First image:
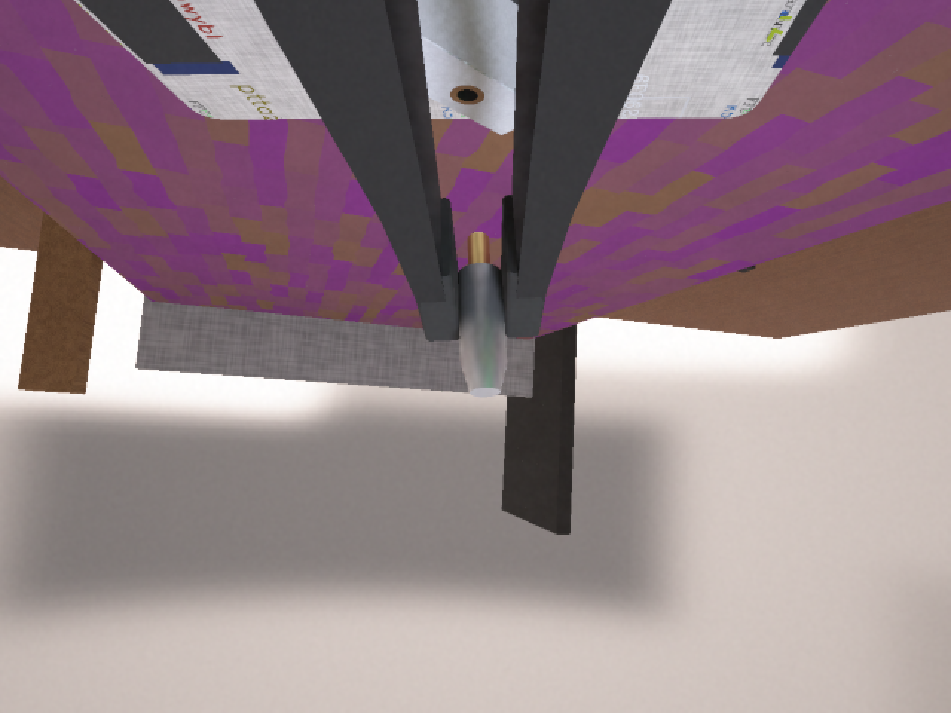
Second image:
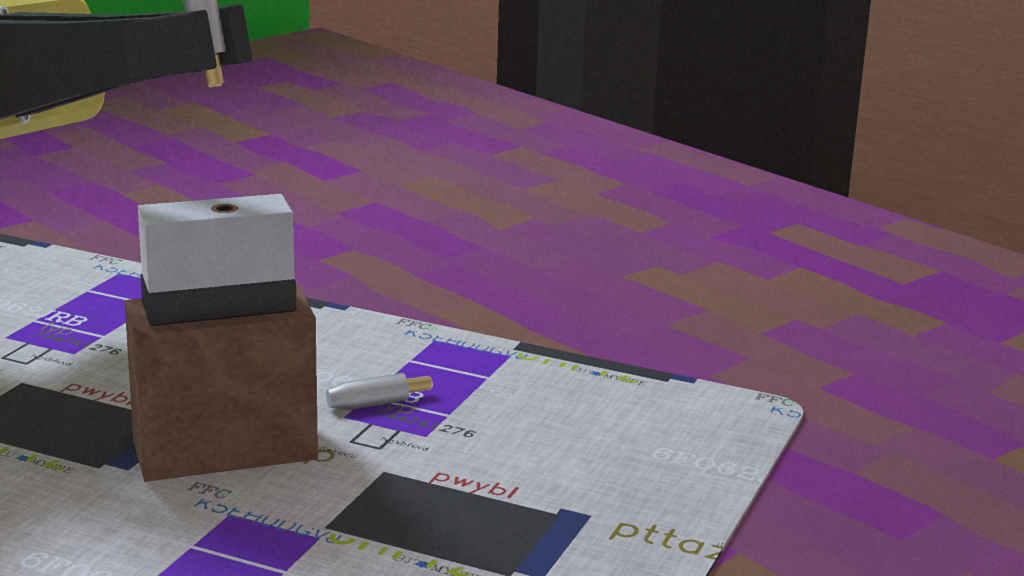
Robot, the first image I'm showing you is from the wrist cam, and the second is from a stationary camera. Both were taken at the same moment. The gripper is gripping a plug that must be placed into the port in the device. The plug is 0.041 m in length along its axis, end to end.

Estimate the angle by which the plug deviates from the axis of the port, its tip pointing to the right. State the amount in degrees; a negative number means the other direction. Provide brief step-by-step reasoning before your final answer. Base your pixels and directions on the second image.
Tip at (215, 86)
20 mm back along its center line: (204, 26)
If it were straight, that would be at (213, 27)
The difference has a component of 8.7 px to the left
At about 3.08 px/mm, that's 8.7 / 3.08 = 2.8 mm
Its tail end leans asin(2.8 / 20) = 8° that way, so its tip points to the right
So: 8

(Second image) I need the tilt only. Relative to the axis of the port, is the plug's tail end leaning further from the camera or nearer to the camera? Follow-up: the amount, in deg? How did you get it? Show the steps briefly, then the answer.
If it were straight, the plug would be seen about 74° from end-on
It's seen about 87° from end-on
Its tail end leans 87 - 74 = 13° further from the camera, so its tip points nearer to the camera
So: 13 deg further

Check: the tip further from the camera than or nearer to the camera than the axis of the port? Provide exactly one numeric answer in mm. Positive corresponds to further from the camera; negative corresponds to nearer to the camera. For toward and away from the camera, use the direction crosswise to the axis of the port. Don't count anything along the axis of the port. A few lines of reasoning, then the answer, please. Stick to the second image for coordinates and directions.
The second image: tip at (215, 86), port at (224, 208)
The first image: tip at (478, 235), port at (467, 95)
Let g be the gap along the axis, d the offset away from the second image's camera, and s the offset to the right in the second image
s ≈ -1.3 mm
In the second image it looks 40.7 mm out along the axis: 0.94 g + 0.34 d = 40.7
In the first image it looks 4.7 mm across the axis (right is positive): 0.74 d + 0.67 s = 4.7
Solving: g = 40.6 mm, d = 7.5 mm
So: 7.5
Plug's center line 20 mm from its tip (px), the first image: (481, 307)
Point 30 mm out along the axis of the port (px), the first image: (461, 202)
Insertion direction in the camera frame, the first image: [0.05, -0.99, 0.12]
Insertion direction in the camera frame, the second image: [-0.03, 0.92, 0.39]
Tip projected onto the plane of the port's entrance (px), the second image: (220, 201)
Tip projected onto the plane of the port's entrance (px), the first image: (486, 83)
